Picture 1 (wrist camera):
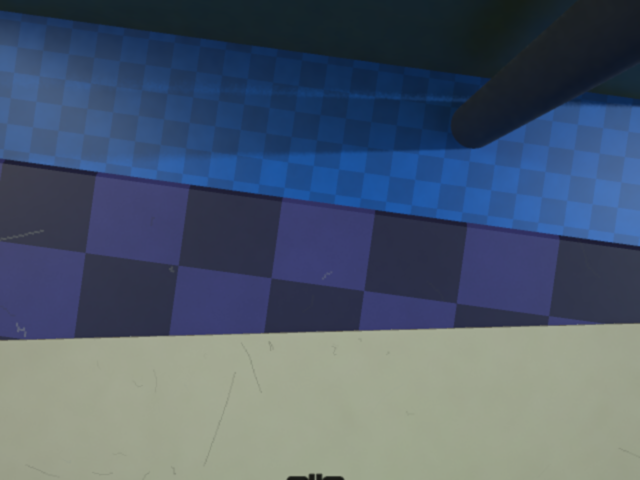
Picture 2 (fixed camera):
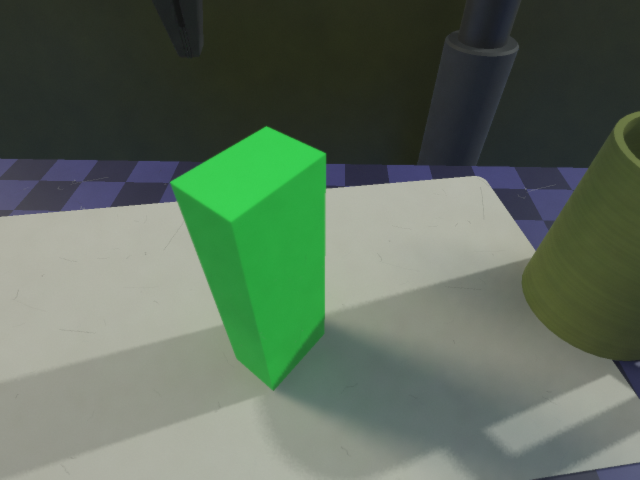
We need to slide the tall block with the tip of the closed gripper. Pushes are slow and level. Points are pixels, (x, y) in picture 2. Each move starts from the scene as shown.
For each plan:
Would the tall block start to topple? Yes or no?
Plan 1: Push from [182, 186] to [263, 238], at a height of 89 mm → Yes
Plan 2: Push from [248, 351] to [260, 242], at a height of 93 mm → Yes
